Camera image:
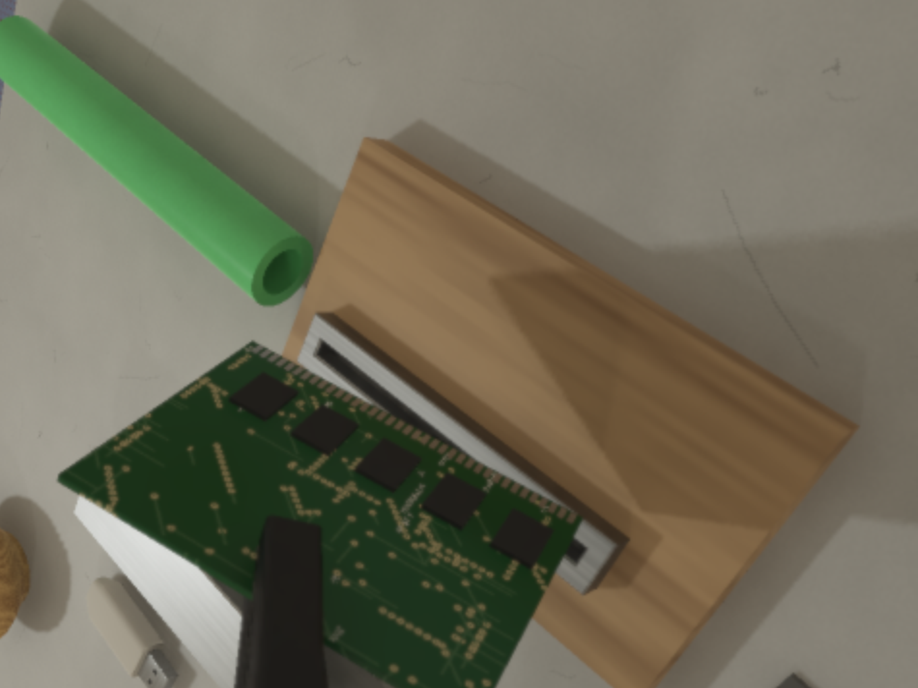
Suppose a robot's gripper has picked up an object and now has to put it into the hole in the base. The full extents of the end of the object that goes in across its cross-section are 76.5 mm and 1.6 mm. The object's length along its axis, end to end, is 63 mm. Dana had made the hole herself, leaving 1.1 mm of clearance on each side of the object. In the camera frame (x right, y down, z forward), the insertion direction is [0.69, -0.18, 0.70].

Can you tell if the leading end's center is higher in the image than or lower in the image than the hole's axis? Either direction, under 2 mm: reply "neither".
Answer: Higher
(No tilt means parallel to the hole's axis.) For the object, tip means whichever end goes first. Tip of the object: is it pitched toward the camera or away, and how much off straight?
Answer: Away, 8°
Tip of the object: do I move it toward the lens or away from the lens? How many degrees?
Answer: Toward the lens, 8°
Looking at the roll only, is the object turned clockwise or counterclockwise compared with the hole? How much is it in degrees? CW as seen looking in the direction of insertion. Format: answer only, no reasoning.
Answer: 0°
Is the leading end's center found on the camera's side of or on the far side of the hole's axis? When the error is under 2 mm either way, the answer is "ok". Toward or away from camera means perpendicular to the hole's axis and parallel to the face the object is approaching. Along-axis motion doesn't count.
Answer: Camera's side
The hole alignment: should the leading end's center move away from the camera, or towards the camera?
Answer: Away
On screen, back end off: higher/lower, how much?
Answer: Lower, 19°
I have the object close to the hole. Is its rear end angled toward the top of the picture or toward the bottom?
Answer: Bottom
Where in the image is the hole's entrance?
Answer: [437, 442]
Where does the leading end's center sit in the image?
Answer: [409, 427]
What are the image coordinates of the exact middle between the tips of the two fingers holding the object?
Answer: [282, 558]
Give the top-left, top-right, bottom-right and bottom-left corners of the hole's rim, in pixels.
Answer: [320, 340], [584, 548], [575, 563], [314, 354]
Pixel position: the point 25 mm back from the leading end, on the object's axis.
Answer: [356, 484]
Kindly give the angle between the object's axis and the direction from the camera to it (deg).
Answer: 34
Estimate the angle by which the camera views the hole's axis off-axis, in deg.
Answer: 37
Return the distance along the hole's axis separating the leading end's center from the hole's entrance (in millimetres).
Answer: 14.2
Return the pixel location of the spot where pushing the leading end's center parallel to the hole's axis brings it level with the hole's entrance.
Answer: [450, 419]
